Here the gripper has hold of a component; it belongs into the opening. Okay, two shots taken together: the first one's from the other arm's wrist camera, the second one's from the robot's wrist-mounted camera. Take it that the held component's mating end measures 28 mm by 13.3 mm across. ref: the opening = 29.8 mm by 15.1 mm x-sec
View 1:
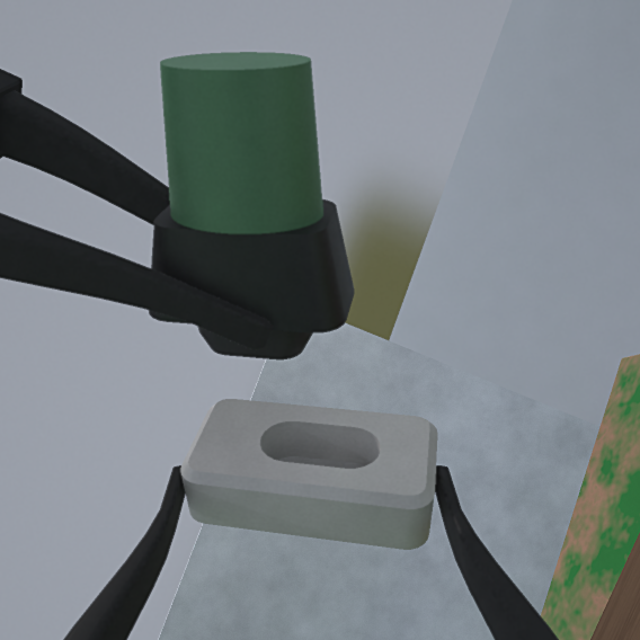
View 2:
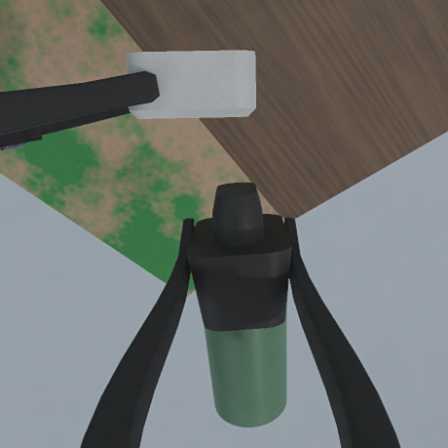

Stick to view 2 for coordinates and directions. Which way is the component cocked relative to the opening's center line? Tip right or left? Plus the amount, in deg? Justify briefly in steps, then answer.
Tip at x=236, y=188
50 mm back along its center line: x=248, y=360
If it were straight, that would be at x=239, y=360
The difference has a component of 8.1 px right
At about 3.47 px/mm, that's 8.1 / 3.47 = 2.3 mm
Its back end leans asin(2.3 / 50) = 3° that way, so its tip points left
Answer: Left, 3°
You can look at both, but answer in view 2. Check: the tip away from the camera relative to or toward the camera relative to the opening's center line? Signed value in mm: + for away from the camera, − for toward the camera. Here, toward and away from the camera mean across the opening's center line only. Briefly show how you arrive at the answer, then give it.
View 2: tip at x=236, y=188, opening at x=199, y=114
View 1: tip at x=257, y=345, opening at x=319, y=443
Let g be the gap along the axis, d the offset away from view 2's camera, and s the offset to the right in view 2
s ≈ 10.0 mm
In view 2 it looks 20.7 mm out along the axis: 1.0 g - 0.03 d = 20.7
In view 1 it looks -14.6 mm across the axis (right is positive): 0.97 d + 0.23 s = -14.6
Solving: g = 20.2 mm, d = -17.4 mm
Answer: -17.4
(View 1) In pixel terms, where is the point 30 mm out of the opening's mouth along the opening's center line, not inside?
x=316, y=340
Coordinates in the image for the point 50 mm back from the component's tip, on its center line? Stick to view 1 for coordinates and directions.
x=240, y=127
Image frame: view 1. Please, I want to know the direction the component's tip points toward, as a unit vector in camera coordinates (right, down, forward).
[0.02, 0.81, 0.59]
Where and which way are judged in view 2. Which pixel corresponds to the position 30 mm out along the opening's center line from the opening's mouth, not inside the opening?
x=202, y=212
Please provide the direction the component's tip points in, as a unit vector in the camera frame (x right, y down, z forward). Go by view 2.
[-0.07, -0.99, -0.12]
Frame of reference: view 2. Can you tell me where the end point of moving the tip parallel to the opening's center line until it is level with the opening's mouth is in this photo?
x=234, y=115
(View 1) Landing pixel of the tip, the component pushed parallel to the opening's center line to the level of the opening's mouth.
x=263, y=410
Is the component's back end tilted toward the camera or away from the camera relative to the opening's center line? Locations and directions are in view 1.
Away
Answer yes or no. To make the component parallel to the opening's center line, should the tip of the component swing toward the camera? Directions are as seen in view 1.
No
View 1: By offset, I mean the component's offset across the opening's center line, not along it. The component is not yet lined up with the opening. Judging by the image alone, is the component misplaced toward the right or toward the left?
Toward the left
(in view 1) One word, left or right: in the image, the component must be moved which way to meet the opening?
right
